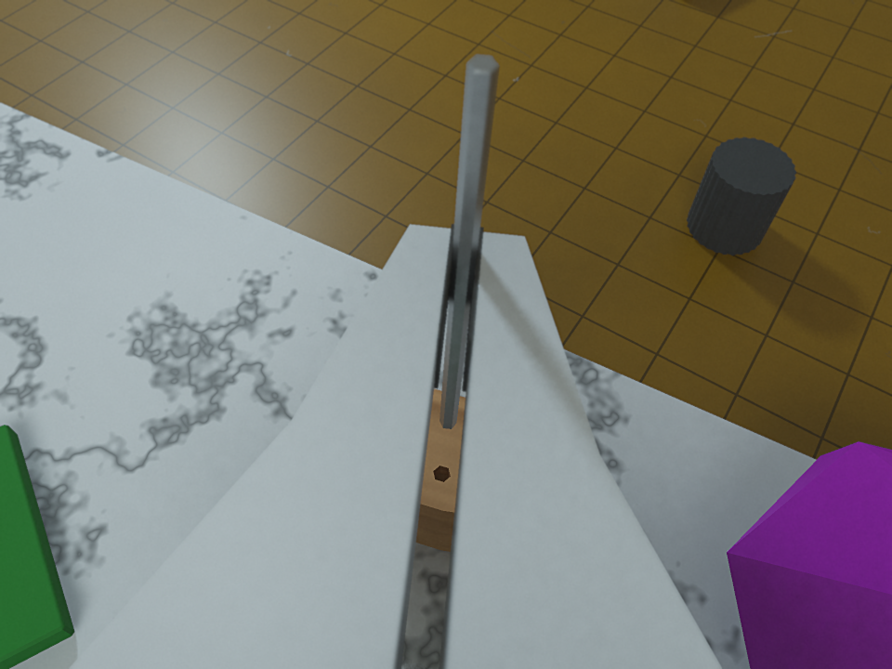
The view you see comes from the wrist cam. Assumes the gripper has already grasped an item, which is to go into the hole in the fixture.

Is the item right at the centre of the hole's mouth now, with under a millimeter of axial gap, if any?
no

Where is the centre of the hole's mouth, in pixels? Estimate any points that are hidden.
x=441, y=473

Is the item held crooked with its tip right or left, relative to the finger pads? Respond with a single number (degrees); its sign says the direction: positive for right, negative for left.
0.3

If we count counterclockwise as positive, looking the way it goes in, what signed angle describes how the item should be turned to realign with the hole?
-11.8°

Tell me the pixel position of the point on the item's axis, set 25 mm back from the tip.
x=454, y=358

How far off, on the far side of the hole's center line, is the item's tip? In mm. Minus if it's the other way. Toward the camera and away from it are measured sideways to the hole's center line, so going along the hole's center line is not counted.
-0.5

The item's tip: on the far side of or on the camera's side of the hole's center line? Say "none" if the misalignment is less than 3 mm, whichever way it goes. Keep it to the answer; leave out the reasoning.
none

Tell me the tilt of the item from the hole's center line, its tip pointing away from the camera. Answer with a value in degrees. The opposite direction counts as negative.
1.6

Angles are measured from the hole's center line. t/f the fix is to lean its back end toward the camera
false

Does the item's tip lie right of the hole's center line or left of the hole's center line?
right

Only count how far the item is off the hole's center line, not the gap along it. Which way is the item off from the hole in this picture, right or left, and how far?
Right, 0.9 mm

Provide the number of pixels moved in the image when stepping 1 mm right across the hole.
4.4

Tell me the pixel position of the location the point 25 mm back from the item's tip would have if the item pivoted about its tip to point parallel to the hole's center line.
x=450, y=354

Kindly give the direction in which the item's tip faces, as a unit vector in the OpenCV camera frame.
[-0.04, 0.54, 0.84]

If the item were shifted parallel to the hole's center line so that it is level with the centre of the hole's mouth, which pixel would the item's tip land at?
x=445, y=476

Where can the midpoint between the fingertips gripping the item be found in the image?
x=464, y=255

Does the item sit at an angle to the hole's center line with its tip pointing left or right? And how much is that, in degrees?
1.4° left

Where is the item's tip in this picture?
x=448, y=422

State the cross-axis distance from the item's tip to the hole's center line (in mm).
1.1
